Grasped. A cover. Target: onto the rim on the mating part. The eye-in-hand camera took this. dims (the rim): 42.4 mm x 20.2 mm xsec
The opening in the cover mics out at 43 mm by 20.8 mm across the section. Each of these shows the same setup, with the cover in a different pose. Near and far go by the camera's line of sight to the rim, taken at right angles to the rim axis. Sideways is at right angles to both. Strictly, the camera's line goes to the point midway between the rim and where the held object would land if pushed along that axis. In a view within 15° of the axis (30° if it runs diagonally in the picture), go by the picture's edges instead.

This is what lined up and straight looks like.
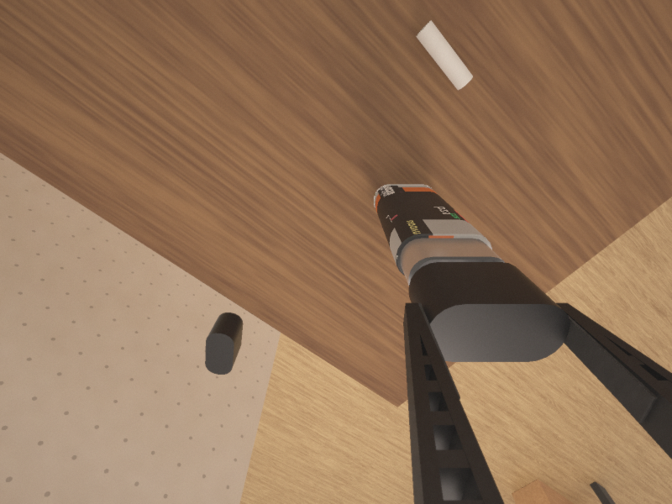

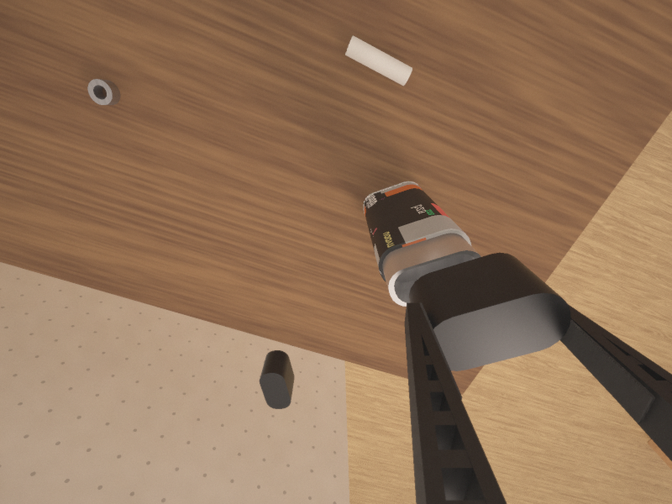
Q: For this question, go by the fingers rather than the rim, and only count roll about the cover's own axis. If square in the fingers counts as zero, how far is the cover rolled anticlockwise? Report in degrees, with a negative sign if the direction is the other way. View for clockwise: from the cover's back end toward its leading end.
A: 20
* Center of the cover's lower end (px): [464, 287]
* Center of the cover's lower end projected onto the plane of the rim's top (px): [456, 274]

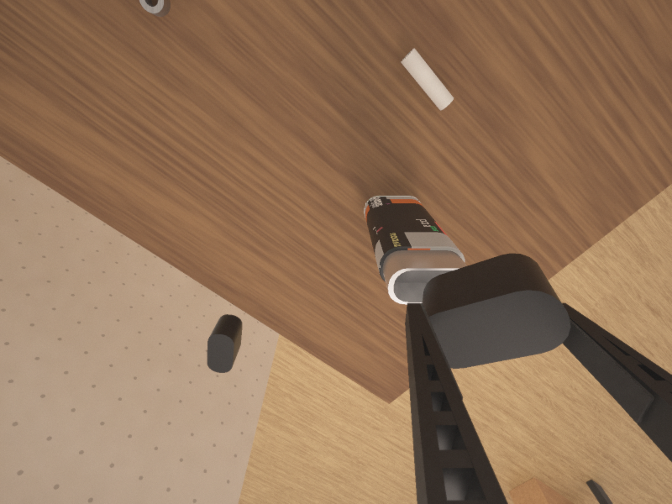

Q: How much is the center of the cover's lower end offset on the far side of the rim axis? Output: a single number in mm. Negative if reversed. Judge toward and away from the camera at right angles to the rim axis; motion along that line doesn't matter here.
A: -3

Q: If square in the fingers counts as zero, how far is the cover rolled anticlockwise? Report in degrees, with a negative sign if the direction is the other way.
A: 29
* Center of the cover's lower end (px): [479, 289]
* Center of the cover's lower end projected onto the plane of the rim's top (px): [460, 264]

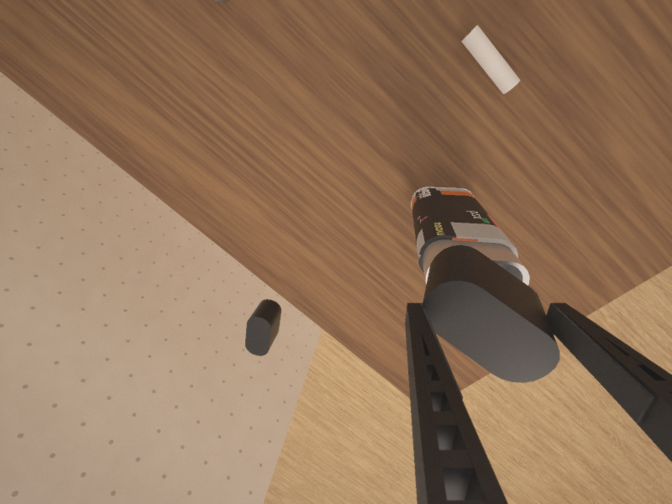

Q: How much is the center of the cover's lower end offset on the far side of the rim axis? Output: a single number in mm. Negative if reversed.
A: -2

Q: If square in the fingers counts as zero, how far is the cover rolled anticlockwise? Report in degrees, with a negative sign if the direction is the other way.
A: -31
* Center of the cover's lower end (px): [482, 288]
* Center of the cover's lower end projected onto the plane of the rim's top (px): [477, 275]

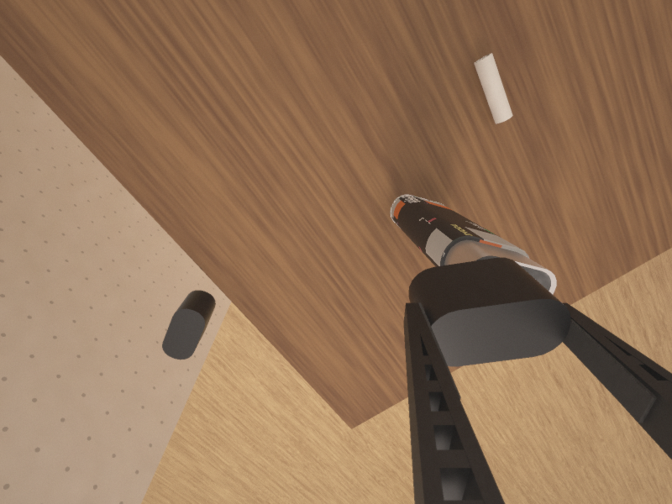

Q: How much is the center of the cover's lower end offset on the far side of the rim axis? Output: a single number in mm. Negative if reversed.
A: -18

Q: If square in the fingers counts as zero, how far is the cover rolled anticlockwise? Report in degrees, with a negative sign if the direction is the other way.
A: 10
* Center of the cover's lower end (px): [464, 287]
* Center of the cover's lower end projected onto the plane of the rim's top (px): [460, 282]

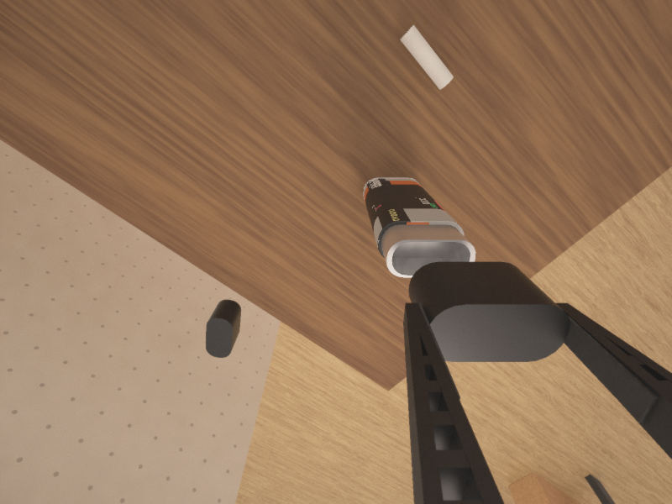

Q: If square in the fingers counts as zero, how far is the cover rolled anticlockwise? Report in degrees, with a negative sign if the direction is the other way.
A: 0
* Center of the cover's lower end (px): [464, 287]
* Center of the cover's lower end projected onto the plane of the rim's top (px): [445, 258]

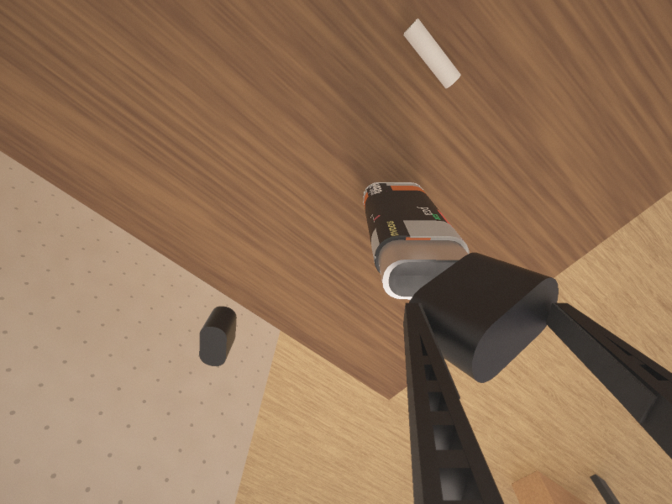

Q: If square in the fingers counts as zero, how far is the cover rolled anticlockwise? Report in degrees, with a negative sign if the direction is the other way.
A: 20
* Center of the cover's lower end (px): [447, 294]
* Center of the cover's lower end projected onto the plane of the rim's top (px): [438, 277]

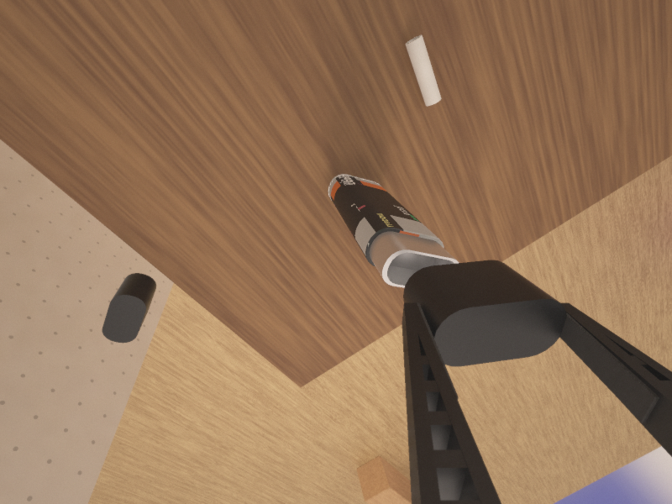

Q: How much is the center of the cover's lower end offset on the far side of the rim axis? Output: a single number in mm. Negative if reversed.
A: -5

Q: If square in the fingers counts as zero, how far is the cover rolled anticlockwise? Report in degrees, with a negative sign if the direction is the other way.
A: 2
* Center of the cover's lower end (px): [457, 288]
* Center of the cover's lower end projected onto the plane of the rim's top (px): [428, 257]
